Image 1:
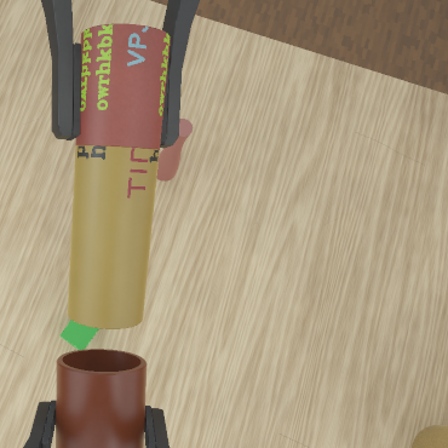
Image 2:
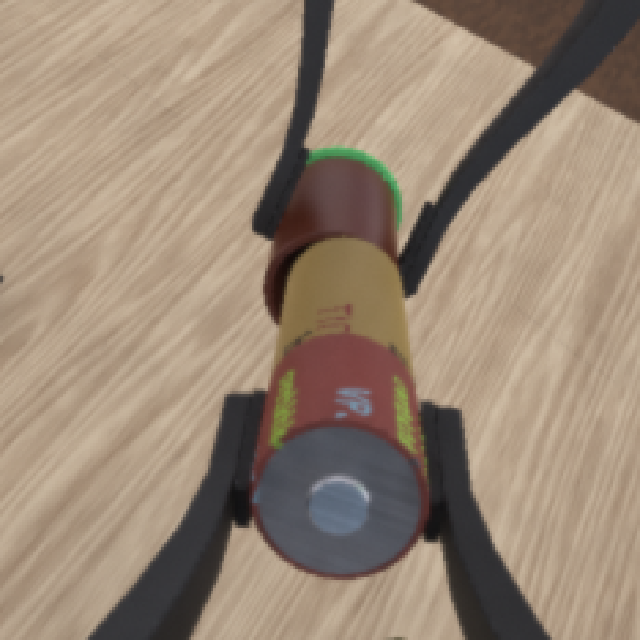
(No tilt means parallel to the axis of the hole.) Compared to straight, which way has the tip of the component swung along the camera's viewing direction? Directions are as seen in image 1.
Away from the camera
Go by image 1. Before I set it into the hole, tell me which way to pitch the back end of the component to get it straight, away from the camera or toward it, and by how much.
Away from the camera by 8°
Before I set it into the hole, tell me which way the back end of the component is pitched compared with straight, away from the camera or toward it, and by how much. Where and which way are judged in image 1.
Toward the camera by 8°
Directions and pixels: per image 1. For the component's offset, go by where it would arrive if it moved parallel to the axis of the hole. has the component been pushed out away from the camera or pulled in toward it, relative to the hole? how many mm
pulled in toward the camera, 9.3 mm
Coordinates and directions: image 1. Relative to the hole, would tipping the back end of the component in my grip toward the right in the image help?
No
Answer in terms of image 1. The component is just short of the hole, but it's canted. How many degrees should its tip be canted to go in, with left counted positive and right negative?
-3°
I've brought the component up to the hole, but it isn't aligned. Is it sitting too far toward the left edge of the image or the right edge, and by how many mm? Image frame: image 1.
The right edge, 0.6 mm
